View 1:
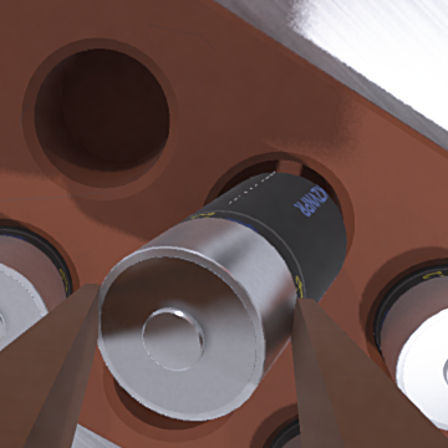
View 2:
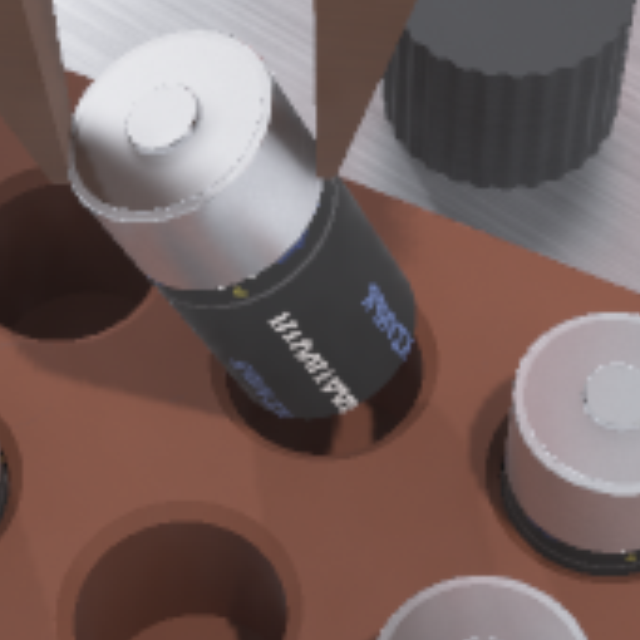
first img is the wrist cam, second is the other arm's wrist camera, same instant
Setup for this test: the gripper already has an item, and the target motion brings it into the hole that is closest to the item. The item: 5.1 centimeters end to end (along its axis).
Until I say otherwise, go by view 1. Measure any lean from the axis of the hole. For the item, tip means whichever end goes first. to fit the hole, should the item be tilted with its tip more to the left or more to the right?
left
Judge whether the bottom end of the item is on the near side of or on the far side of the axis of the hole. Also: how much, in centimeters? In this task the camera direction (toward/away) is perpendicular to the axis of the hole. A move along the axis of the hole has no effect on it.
0.00 cm
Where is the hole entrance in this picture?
[276, 228]
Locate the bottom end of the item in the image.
[279, 239]
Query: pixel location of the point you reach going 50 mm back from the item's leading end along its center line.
[175, 337]
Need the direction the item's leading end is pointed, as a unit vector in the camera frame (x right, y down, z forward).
[0.42, -0.35, 0.84]
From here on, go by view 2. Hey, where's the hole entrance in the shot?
[324, 360]
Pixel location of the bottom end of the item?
[324, 331]
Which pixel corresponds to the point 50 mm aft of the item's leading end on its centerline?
[166, 122]
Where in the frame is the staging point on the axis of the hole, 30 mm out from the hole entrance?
[321, 232]
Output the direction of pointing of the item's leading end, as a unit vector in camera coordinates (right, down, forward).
[0.33, 0.49, 0.80]
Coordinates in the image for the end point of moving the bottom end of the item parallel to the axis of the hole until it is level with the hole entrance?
[324, 360]
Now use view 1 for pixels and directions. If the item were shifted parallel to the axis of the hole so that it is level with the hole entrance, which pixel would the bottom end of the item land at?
[276, 229]
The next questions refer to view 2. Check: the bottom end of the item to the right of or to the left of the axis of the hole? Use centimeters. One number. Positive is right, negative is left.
0.01
